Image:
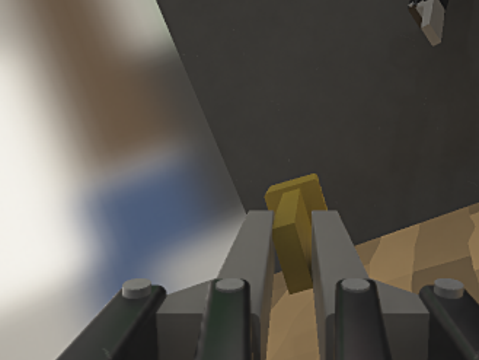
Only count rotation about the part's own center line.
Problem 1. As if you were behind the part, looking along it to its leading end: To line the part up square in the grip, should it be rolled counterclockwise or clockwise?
Clockwise

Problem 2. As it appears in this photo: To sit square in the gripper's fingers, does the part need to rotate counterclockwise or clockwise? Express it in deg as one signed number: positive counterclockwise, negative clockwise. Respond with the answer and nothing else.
-17

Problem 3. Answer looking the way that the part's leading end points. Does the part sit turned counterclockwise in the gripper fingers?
Yes
